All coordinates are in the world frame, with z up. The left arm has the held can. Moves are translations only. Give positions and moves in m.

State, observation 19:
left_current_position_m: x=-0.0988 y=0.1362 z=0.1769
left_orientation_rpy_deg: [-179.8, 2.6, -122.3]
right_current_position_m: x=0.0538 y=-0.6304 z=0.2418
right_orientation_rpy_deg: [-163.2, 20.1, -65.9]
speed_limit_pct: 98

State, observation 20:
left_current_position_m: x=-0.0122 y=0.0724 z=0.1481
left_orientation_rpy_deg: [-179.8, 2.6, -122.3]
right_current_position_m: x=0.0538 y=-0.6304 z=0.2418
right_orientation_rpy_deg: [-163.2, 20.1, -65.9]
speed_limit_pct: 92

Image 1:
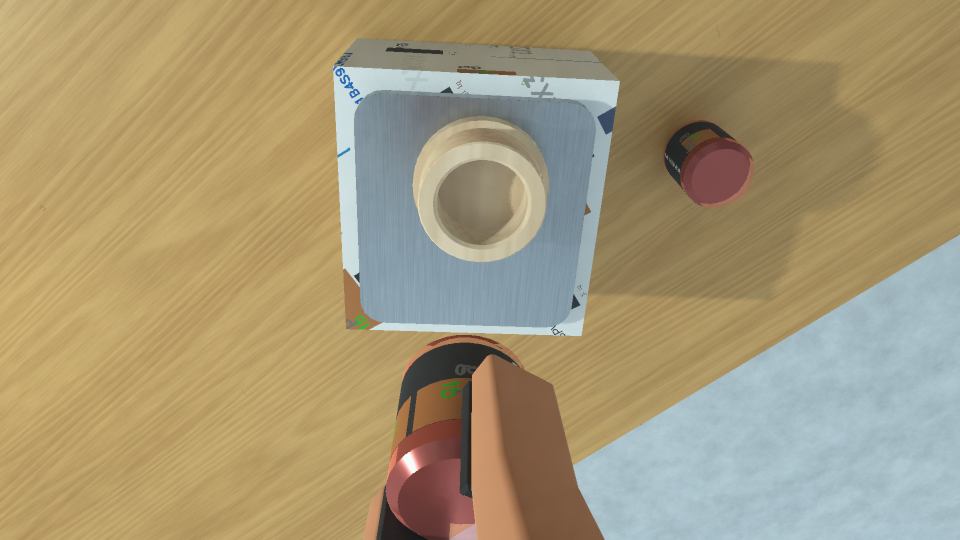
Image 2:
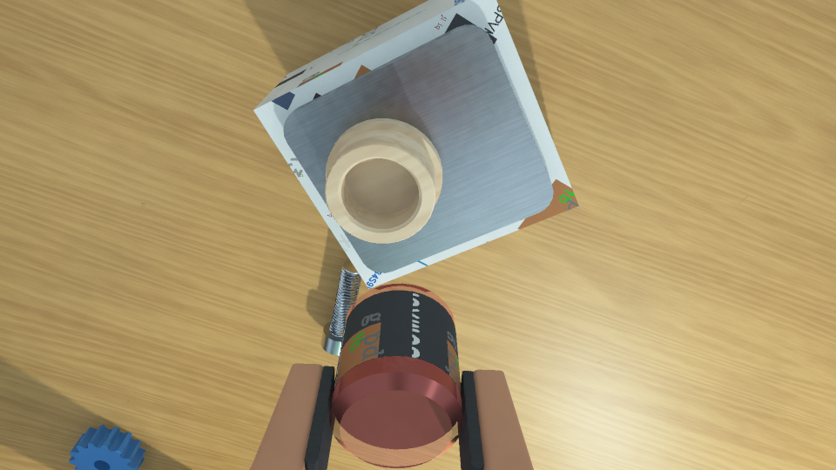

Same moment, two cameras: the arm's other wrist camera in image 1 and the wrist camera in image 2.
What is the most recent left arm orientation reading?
[-179.8, 2.6, -122.3]
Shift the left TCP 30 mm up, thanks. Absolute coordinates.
x=-0.0122 y=0.0724 z=0.1781
